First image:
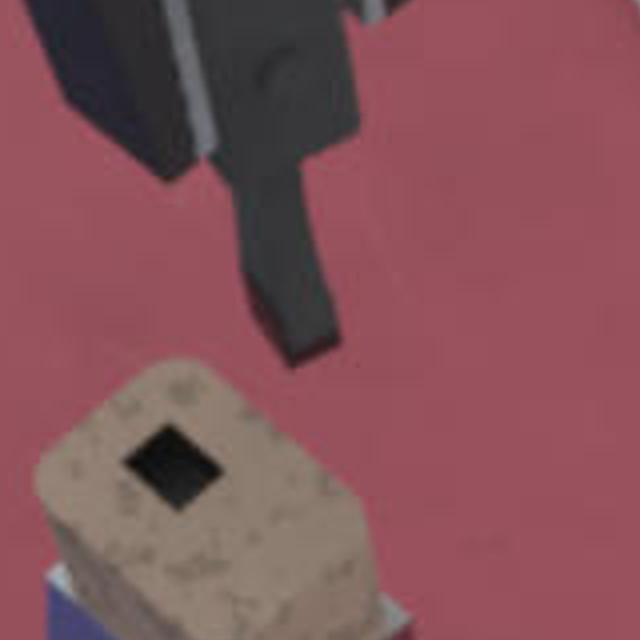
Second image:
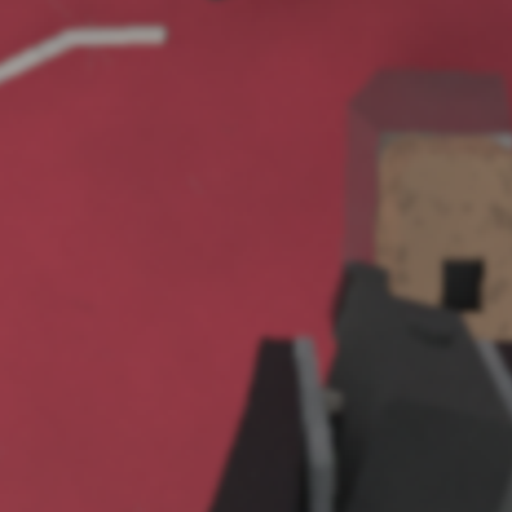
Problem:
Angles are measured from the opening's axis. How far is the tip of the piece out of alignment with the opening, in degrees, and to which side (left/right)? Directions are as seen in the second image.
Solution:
2 degrees, right
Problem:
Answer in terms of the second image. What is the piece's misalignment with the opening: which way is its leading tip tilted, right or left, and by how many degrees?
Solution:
Right, 2 degrees
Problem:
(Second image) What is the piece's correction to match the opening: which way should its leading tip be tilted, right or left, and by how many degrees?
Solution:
Left, 2 degrees
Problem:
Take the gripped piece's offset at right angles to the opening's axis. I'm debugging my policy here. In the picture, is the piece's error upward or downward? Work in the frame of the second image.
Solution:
Upward
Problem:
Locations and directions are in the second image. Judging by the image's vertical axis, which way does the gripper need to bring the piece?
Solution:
Down
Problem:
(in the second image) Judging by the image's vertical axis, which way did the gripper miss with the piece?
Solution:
Up
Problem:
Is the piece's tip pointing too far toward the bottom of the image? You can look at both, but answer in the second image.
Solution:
No
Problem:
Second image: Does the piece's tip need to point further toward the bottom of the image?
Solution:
Yes
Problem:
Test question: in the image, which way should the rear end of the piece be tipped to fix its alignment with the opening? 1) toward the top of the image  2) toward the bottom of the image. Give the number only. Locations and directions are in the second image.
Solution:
1
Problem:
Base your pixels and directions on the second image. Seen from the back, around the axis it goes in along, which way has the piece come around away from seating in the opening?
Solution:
Clockwise
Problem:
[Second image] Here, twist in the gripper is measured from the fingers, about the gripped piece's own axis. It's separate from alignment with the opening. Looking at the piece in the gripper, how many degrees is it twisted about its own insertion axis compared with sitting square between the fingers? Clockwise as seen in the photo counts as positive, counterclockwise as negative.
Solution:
14°
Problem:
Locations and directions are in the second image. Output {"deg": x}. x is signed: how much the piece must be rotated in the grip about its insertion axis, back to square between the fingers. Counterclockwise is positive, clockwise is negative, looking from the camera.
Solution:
{"deg": 14}
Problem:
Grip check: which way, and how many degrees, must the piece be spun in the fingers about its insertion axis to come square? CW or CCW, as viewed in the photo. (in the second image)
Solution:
CCW 14°
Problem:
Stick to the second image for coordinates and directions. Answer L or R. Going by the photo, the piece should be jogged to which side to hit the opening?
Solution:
R
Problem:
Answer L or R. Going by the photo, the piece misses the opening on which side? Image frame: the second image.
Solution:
L
